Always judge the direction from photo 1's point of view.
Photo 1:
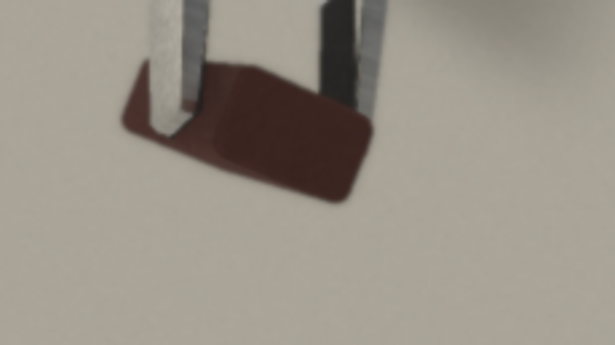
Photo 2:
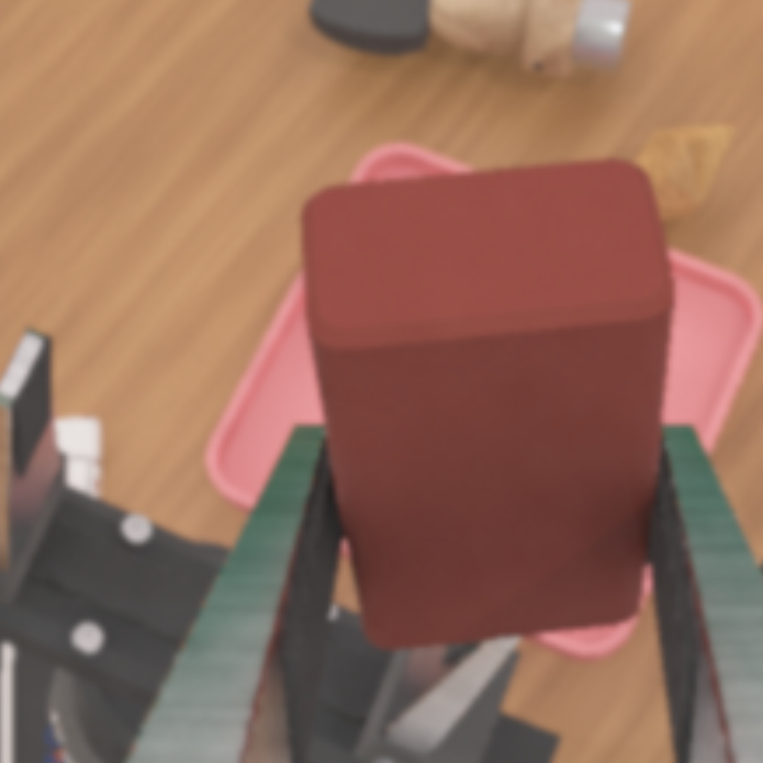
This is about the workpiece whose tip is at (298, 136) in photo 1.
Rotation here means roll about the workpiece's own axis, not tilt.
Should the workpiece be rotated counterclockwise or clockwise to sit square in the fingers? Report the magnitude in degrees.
Counterclockwise, 7°
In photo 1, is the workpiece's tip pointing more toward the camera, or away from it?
Toward
